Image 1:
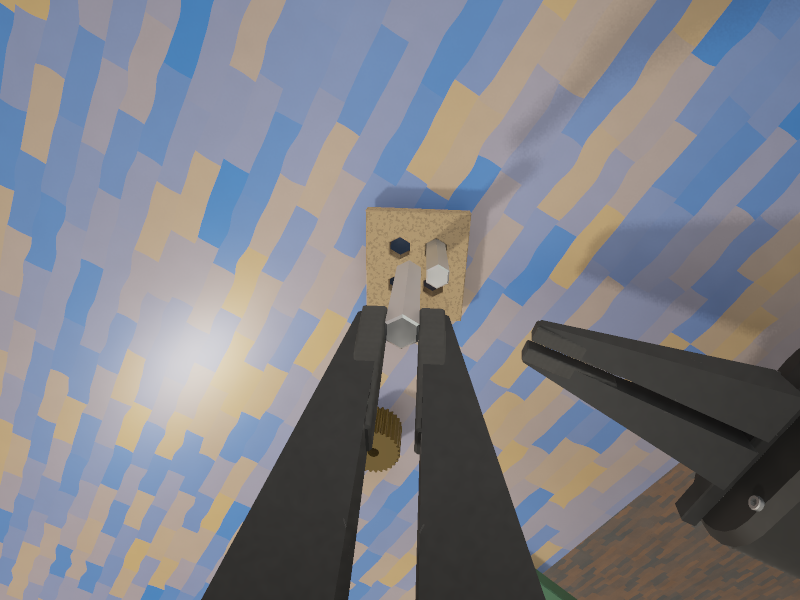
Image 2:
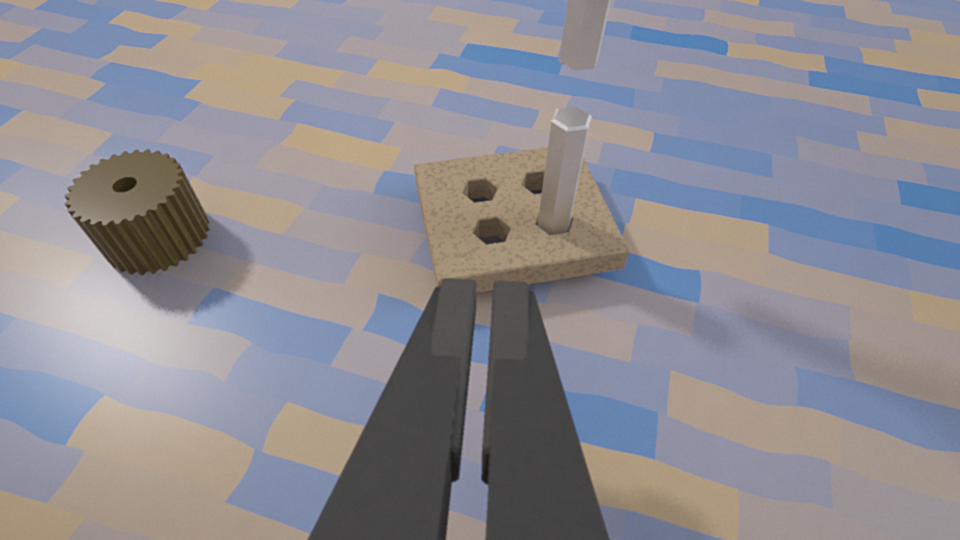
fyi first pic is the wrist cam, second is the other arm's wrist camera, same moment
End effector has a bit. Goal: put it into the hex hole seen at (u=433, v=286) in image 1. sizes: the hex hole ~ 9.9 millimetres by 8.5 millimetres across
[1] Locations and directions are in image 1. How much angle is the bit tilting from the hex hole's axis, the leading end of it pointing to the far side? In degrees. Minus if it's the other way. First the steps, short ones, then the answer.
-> Leading end at (408, 272)
30 mm back along its center line: (404, 310)
If it were straight, that would be at (404, 312)
The difference has a component of 2.5 px to the near side
At about 3.51 px/mm, that's 2.5 / 3.51 = 0.7 mm
Its tail end leans asin(0.7 / 30) = 1° that way, so its leading end points to the far side
So: +1

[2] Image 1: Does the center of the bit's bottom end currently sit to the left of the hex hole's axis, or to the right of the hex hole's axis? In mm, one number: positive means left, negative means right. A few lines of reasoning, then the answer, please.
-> Leading end at (408, 272), hex hole at (433, 286)
Gap along the axis ≈ 38.9 mm
Pushed straight in, it lands at (412, 240)
Its miss has a component of 21.8 px left
Scale that way ≈ 2.37 px/mm
Offset = 21.8 / 2.37 = 9.2 mm
So: +9.2

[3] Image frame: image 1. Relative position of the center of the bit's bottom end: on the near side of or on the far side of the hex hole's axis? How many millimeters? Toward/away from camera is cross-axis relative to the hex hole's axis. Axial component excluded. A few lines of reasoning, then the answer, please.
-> Image 1: leading end at (408, 272), hex hole at (433, 286)
Image 2: leading end at (578, 61), hex hole at (492, 230)
Let g be the gap along the axis, d the offset away from image 1's camera, and s the offset to the right in image 1
s ≈ -9.2 mm
In image 1 it looks -4.9 mm out along the axis: 0.37 g + 0.93 d + 0.07 s = -4.9
In image 2 it looks 37.0 mm out along the axis: 0.68 g - 0.21 d - 0.71 s = 37.0
Solving: g = 38.6 mm, d = -20.0 mm
So: 20.0 mm to the near side

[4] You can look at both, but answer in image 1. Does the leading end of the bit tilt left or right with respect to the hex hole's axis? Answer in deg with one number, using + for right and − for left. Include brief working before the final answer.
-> Leading end at (408, 272)
30 mm back along its center line: (404, 310)
If it were straight, that would be at (404, 312)
The difference has a component of 0.0 px right
At about 3.88 px/mm, that's 0.0 / 3.88 = 0.0 mm
Its tail end leans asin(0.0 / 30) = 0° that way
So: 0

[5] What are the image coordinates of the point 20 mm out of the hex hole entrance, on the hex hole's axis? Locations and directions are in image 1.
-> (434, 305)

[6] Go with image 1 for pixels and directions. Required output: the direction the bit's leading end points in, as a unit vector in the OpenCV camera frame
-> [0.06, -0.38, 0.92]

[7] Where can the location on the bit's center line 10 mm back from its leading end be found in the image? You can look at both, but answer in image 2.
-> (586, 16)

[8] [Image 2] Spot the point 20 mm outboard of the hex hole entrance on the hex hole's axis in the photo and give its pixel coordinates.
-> (494, 170)

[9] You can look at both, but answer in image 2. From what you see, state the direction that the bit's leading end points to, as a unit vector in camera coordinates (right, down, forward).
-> [-0.04, 0.63, 0.78]

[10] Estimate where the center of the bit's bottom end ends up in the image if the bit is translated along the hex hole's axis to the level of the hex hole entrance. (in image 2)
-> (556, 192)
